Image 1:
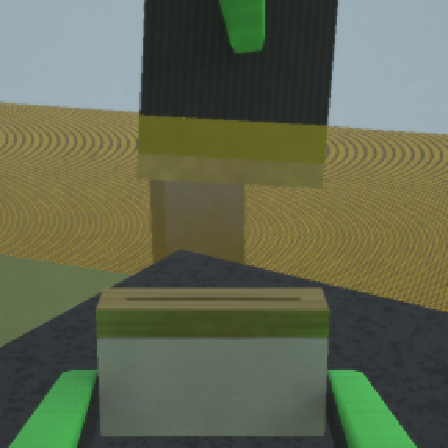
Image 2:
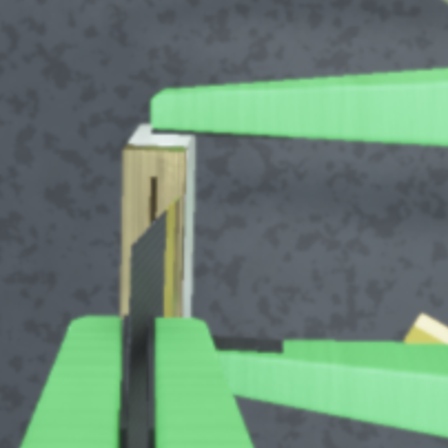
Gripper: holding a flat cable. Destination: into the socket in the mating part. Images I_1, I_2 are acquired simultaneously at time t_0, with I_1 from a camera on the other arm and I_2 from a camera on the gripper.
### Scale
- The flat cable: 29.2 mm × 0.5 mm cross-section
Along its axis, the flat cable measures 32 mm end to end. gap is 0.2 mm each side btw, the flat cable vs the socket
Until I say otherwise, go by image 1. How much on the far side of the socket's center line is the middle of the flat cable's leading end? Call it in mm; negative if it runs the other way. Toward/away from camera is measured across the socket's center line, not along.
-6
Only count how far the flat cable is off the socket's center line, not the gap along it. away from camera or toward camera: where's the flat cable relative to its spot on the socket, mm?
toward camera, 6 mm
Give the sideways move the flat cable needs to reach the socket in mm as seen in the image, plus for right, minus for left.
-3 mm
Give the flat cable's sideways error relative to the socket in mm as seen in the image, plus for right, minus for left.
+3 mm
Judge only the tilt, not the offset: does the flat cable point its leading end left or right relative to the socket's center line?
left
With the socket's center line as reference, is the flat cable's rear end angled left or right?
right
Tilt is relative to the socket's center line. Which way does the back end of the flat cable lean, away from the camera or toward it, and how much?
Away from the camera, 5 degrees.
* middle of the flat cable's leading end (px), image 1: (229, 183)
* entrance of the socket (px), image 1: (212, 298)
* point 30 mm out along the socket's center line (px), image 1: (212, 126)
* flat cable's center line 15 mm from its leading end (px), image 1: (235, 88)
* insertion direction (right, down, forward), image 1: [0.00, 0.97, 0.26]
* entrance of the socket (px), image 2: (151, 264)
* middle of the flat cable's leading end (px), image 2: (175, 294)
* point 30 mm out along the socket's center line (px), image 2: (125, 328)
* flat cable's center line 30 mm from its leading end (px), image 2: (131, 360)
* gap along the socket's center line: 22 mm
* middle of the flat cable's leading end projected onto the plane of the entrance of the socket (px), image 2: (188, 250)
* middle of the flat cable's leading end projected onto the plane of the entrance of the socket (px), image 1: (228, 312)
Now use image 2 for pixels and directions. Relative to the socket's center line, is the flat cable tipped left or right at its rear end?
left
